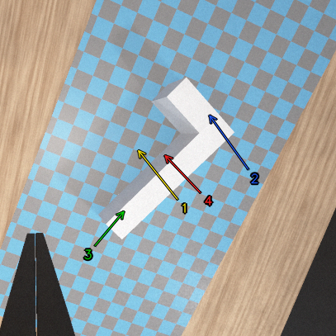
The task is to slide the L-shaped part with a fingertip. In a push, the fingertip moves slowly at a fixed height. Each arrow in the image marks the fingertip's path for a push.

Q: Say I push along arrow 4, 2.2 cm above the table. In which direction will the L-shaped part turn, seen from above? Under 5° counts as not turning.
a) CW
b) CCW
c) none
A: c
